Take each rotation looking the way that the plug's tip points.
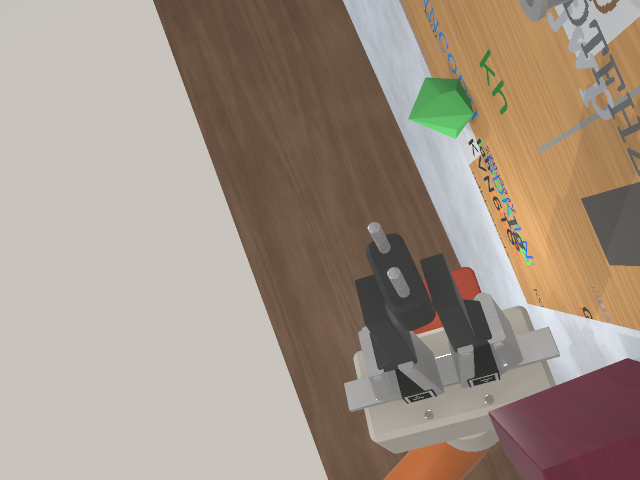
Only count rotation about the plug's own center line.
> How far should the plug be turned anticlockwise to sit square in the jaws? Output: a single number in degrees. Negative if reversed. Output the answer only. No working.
7
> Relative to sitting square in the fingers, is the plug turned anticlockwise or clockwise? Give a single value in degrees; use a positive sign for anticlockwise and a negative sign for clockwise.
-7
